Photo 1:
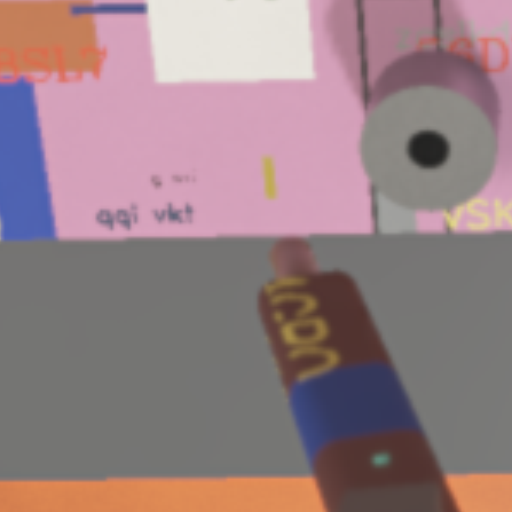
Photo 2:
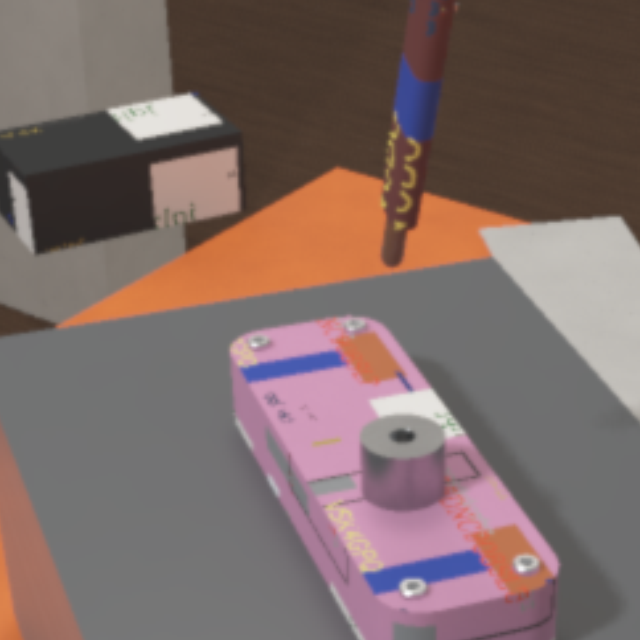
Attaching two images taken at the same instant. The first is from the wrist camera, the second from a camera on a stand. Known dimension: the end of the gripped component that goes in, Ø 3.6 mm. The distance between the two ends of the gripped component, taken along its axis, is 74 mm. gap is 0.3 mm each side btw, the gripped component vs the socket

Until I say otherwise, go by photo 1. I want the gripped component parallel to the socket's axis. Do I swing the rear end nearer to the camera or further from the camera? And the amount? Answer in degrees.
Further, 7°
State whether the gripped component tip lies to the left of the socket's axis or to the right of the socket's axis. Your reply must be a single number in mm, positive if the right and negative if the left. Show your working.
Tip at [288, 250], socket at [428, 150]
Gap along the axis ≈ 24.4 mm
Pushed straight in, it lands at [322, 134]
Its miss has a component of 107.1 px to the left
Scale that way ≈ 10.37 px/mm
Offset = 107.1 / 10.37 = 10.3 mm
Answer: -10.3
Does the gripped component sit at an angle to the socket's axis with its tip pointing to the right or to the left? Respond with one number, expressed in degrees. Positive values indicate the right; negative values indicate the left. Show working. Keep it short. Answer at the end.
Tip at [288, 250]
30 mm back along its center line: [356, 420]
If it were straight, that would be at [232, 446]
The difference has a component of 115.3 px to the right
At about 14.26 px/mm, that's 115.3 / 14.26 = 8.1 mm
Its rear end leans asin(8.1 / 30) = 16° that way, so its tip points to the left
Answer: -16
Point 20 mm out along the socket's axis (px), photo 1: [413, 244]
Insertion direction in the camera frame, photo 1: [0.02, -0.44, 0.90]
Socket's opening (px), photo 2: [402, 435]
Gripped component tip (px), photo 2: [391, 262]
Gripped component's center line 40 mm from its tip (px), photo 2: [427, 37]
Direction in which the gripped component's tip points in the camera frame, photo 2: [-0.14, 0.60, 0.79]
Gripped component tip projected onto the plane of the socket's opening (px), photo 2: [392, 402]
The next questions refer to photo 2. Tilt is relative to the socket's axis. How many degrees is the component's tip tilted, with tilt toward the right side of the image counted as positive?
-8°
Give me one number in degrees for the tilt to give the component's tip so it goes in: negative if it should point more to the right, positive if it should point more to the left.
-8°
